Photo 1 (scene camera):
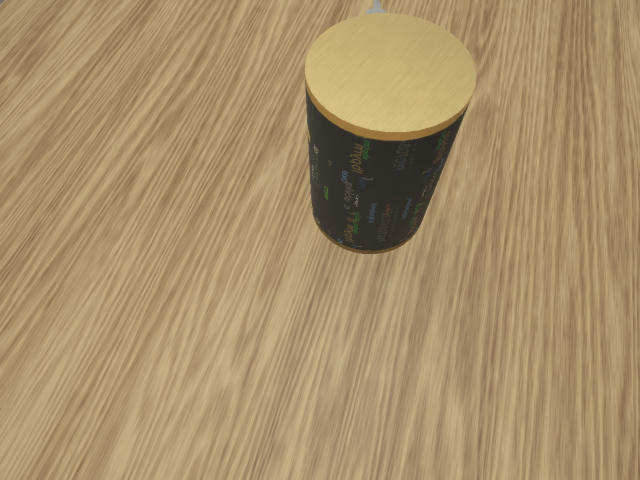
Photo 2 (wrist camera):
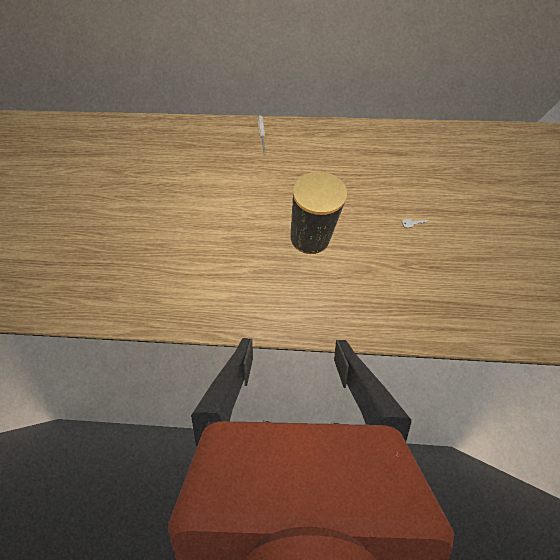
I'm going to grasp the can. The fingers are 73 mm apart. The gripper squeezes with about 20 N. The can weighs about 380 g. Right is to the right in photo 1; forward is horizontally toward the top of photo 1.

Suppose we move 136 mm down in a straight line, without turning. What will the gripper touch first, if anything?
The table
